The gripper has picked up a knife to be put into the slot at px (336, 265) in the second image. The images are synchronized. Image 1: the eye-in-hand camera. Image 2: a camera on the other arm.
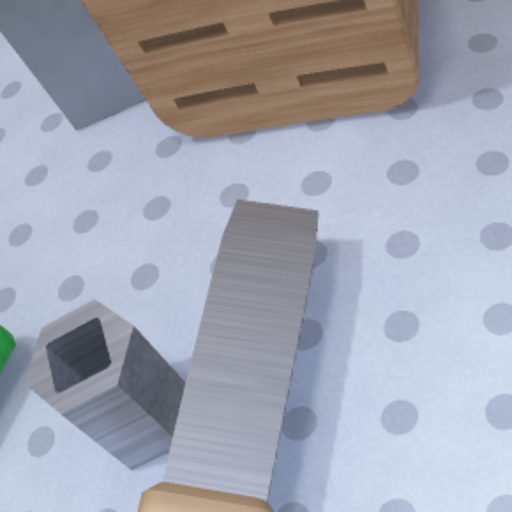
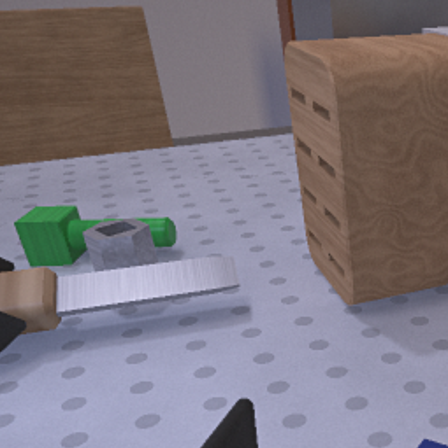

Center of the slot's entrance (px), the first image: x=342, y=75
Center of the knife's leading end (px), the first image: x=277, y=206
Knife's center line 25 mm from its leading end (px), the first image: x=248, y=336
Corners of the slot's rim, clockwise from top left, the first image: x=295, y=75, x=384, y=62, x=388, y=74, x=301, y=87
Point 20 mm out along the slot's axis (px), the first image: x=336, y=155
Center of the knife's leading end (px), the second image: x=236, y=271
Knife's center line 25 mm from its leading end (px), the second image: x=153, y=283
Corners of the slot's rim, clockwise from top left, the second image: x=328, y=252, x=344, y=270, x=345, y=280, x=329, y=261
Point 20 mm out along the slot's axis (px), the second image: x=275, y=277
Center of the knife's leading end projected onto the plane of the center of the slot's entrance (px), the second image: x=327, y=254
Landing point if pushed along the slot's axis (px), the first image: x=291, y=81
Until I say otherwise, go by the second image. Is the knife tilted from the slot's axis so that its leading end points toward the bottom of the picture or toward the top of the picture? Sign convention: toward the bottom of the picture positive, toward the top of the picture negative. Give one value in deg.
2
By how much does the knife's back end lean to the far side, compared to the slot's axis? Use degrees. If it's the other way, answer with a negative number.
5
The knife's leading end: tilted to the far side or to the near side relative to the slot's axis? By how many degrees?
5° to the near side
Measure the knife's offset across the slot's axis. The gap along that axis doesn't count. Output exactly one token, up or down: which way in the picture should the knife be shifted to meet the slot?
down
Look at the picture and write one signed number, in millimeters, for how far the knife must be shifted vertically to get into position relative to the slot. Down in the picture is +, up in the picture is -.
+4 mm
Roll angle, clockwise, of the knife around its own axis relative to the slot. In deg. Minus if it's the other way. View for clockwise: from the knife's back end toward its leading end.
18
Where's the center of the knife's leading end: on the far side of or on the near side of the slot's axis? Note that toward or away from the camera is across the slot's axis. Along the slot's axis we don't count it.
Far side
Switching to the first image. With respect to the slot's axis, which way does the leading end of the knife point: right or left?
Right
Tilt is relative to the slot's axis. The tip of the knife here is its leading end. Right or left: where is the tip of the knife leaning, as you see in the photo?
right
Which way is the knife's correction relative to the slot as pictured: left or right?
Right
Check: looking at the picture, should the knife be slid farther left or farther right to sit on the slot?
Farther right
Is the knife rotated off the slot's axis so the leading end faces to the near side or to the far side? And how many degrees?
2° to the near side
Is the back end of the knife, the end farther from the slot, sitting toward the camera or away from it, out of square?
Away from it
